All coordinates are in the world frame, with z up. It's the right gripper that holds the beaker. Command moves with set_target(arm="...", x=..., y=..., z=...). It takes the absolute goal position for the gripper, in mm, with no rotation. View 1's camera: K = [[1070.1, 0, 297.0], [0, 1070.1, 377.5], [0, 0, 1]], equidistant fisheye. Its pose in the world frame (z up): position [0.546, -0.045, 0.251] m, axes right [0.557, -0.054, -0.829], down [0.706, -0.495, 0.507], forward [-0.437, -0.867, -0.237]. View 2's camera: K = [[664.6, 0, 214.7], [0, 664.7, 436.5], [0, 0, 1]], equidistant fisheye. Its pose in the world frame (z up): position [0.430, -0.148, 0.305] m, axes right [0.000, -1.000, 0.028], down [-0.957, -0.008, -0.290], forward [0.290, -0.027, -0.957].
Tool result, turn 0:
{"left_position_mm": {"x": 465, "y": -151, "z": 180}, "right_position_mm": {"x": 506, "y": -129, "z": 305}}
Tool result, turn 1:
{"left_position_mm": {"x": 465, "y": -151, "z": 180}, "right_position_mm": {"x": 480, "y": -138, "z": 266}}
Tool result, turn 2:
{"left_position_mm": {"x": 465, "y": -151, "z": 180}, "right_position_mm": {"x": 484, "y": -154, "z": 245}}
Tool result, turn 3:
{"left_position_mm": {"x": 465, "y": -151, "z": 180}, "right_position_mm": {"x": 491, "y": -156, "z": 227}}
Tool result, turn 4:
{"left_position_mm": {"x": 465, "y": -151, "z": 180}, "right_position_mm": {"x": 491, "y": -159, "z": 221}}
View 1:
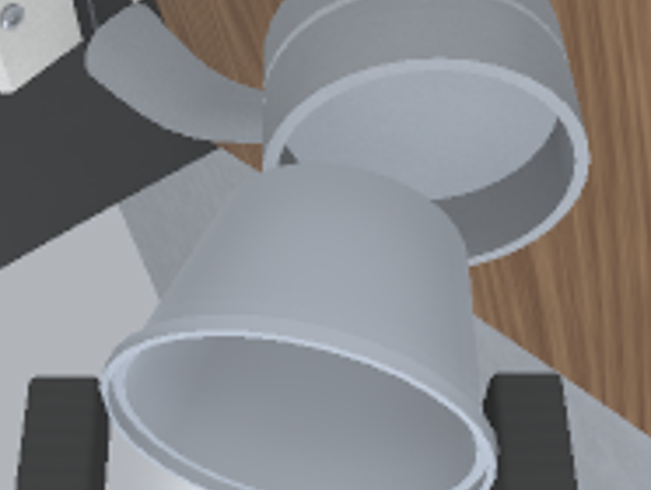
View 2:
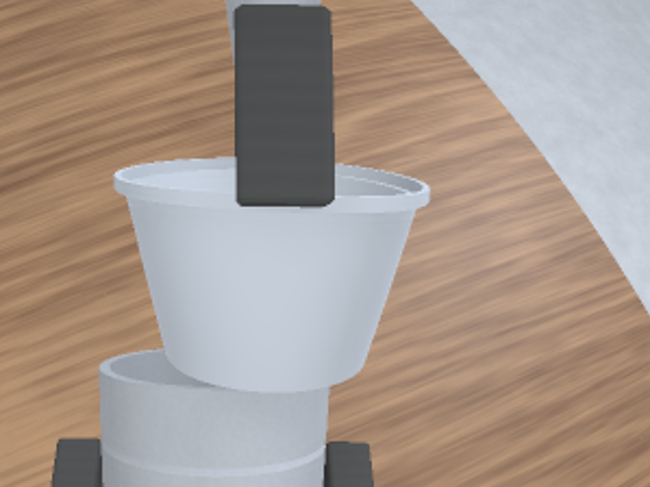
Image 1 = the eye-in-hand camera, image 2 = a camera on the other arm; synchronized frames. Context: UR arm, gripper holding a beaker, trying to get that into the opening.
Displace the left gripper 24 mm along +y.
set_target(arm="left", x=465, y=-127, z=180)
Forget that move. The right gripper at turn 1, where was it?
{"x": 480, "y": -138, "z": 266}
